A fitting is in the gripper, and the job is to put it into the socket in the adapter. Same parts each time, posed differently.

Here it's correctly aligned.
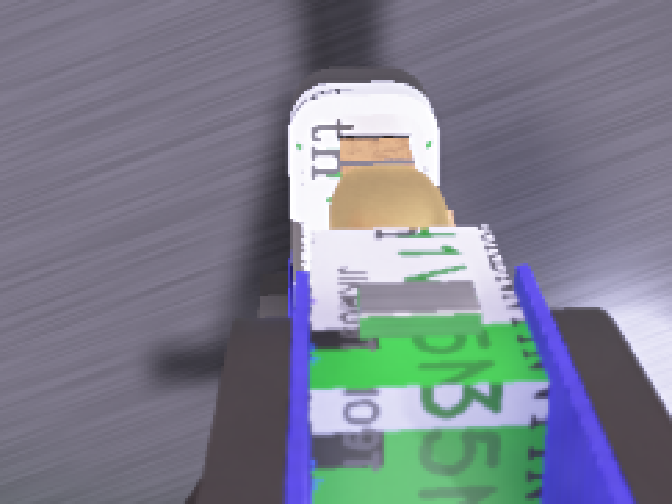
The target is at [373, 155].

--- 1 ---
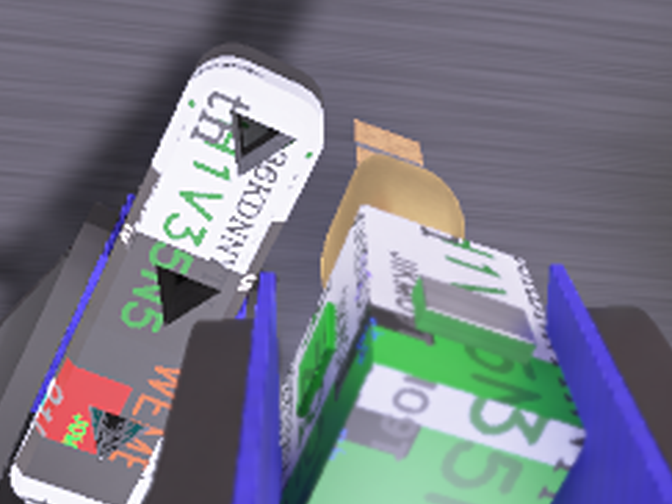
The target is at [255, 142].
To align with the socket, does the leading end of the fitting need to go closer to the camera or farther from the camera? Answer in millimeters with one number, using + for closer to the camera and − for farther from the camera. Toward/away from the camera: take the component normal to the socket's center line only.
-1.4
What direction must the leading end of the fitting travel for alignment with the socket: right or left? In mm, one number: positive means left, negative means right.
17.2
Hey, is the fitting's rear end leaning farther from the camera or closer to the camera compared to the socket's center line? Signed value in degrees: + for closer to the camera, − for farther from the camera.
-1

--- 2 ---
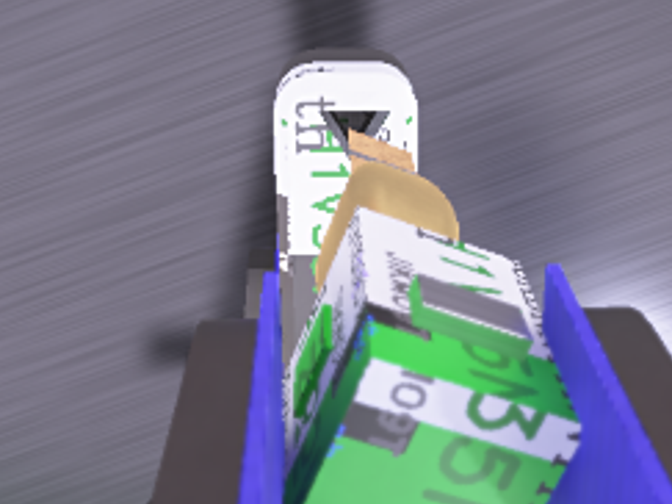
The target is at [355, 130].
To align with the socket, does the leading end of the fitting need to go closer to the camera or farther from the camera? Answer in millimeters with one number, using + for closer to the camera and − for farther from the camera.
1.4
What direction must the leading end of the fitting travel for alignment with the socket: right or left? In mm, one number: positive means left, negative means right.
1.9
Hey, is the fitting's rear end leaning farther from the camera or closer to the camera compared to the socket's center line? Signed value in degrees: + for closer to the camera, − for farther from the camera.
0

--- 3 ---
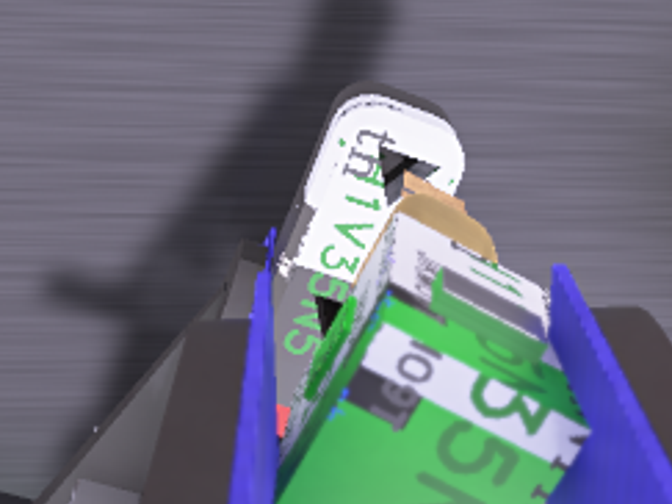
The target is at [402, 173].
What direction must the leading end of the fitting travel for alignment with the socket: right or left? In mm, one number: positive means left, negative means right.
2.3
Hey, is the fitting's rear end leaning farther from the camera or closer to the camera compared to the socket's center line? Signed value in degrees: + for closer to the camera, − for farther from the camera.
8

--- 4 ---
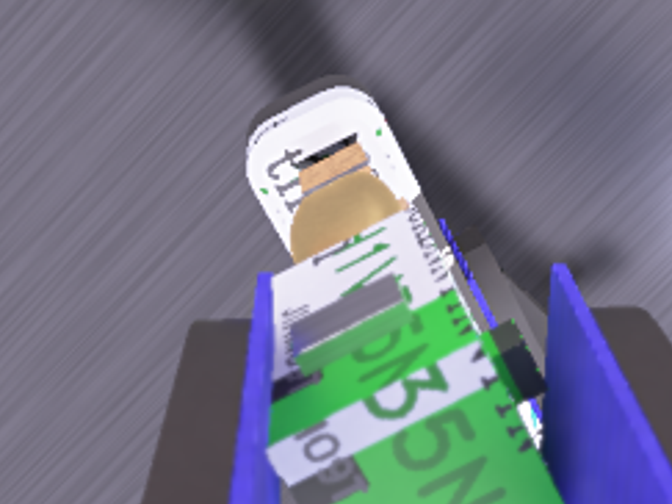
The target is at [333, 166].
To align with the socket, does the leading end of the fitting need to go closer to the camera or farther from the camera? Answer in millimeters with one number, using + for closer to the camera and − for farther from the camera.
0.1
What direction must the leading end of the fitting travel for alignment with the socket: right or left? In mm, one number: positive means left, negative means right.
0.3
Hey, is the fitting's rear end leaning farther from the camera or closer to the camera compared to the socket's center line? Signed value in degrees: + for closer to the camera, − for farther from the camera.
0

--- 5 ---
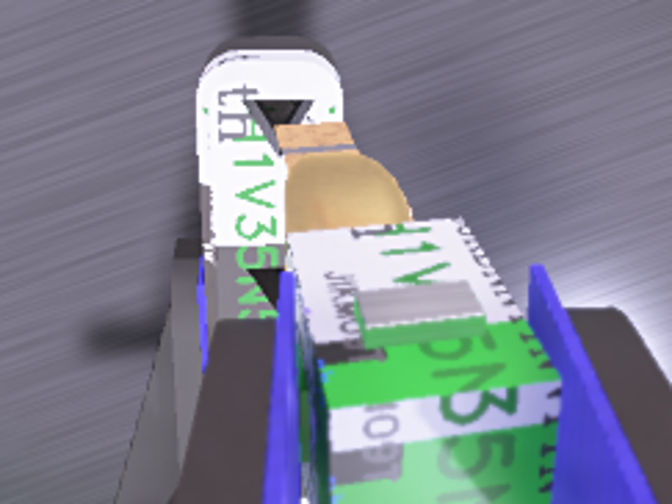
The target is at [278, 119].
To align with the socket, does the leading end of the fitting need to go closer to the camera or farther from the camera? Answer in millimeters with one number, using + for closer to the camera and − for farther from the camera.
0.4
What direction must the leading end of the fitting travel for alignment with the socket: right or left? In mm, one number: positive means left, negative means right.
4.1
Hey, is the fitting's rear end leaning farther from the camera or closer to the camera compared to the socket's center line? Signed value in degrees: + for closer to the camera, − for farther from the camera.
-2

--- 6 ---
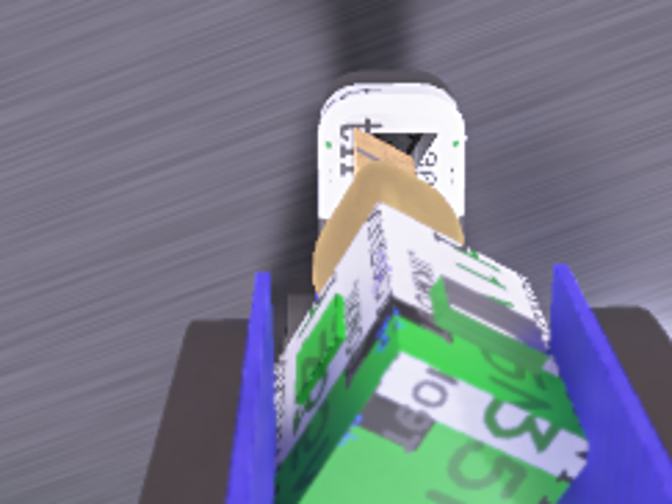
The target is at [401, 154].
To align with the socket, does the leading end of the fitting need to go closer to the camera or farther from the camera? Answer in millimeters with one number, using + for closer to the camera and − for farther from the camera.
-1.1
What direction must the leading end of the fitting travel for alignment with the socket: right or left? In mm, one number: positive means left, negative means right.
-4.0
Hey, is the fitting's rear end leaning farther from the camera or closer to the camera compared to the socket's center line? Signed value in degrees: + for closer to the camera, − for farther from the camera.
-2

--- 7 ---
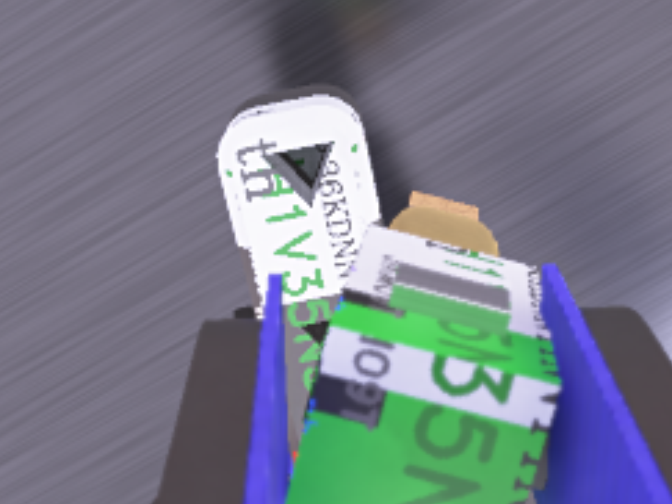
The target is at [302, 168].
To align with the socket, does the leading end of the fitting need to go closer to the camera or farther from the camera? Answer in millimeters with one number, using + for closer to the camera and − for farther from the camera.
8.3
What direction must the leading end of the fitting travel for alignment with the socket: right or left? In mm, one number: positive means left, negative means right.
18.4
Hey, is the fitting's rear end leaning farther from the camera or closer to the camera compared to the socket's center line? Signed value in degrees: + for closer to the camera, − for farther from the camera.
5
